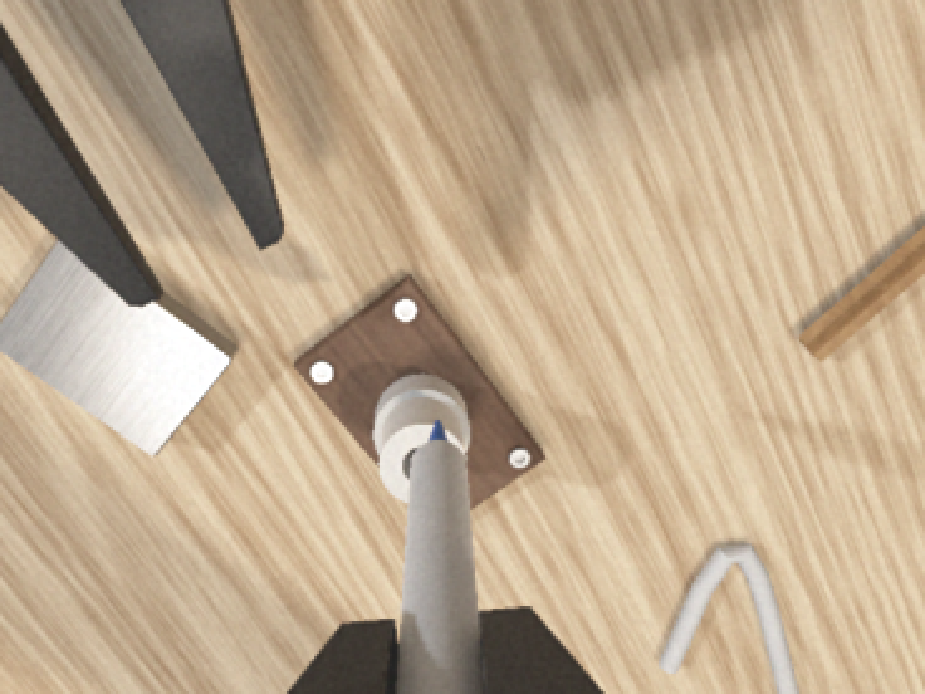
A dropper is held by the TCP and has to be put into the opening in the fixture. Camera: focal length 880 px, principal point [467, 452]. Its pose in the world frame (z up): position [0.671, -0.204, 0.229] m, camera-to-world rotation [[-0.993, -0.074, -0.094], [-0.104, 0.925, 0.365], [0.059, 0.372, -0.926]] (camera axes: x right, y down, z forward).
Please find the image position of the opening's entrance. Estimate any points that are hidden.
[422, 465]

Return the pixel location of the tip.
[438, 422]

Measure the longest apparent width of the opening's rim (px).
42

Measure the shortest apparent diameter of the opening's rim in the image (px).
39

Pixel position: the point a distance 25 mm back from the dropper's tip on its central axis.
[438, 477]

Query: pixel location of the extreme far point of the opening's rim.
[424, 485]

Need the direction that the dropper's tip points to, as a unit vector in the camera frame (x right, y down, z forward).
[-0.03, -0.39, 0.92]

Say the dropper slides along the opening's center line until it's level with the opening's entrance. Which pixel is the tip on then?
[434, 374]

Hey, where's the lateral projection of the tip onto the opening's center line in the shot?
[424, 526]

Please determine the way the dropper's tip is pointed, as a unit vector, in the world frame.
[-0.02, -0.02, -1.00]

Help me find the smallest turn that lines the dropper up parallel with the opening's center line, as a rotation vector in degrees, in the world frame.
[1, -1, 0]

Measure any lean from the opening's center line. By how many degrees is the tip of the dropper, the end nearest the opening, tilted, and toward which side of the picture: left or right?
2° to the right

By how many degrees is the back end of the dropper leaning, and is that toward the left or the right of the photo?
2°, toward the left.

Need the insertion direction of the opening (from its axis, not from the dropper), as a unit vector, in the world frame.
[0.00, 0.00, -1.00]

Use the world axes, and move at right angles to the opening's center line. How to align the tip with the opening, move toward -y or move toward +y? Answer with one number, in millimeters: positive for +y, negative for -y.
22.0

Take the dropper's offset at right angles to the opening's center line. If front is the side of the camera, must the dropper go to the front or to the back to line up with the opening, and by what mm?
To the back, 21.8 mm.
